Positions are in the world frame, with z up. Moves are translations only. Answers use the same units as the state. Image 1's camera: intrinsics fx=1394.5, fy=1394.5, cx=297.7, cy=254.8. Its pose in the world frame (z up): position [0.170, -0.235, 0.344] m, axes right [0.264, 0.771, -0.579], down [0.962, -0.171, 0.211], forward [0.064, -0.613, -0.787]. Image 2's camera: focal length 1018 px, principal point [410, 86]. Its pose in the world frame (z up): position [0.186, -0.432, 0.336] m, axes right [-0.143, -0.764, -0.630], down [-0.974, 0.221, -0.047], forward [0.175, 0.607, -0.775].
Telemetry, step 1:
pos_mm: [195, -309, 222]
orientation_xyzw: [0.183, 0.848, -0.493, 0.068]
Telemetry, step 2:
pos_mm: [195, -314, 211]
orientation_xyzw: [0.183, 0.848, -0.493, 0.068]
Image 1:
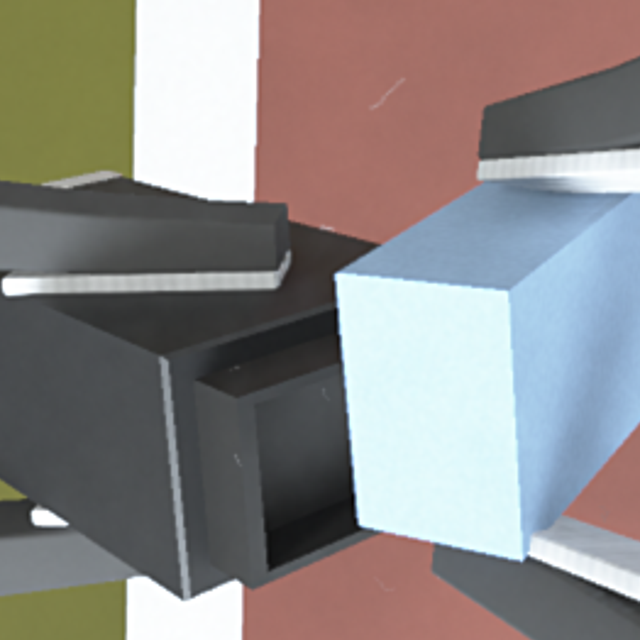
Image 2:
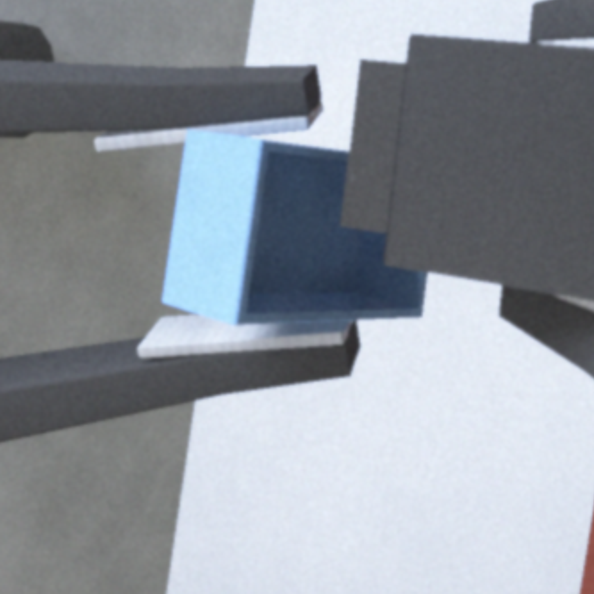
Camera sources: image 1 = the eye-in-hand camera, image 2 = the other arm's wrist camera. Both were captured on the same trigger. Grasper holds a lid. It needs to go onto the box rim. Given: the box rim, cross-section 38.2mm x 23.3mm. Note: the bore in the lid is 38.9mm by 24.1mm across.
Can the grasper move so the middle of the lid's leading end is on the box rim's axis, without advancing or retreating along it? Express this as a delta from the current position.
[15, -5, 2]
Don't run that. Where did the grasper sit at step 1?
[195, -309, 222]
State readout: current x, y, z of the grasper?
[195, -314, 211]
